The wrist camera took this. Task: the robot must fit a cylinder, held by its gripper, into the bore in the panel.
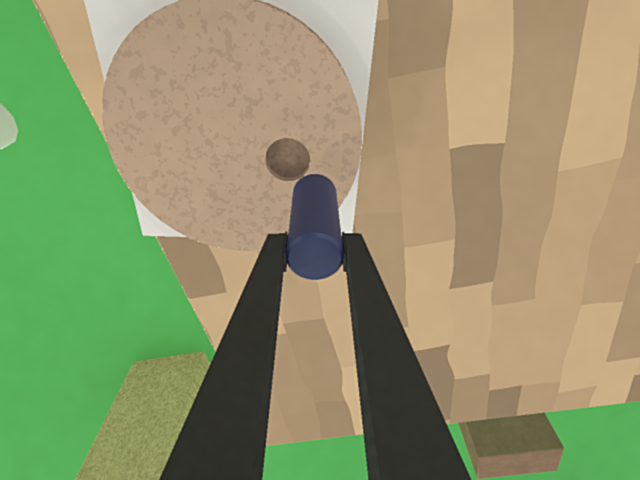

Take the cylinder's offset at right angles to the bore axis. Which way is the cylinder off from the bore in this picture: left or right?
right
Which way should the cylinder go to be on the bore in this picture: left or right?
left
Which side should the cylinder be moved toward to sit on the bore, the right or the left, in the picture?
left
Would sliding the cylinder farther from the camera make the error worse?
Yes
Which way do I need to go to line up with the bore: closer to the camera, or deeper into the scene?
Closer to the camera.
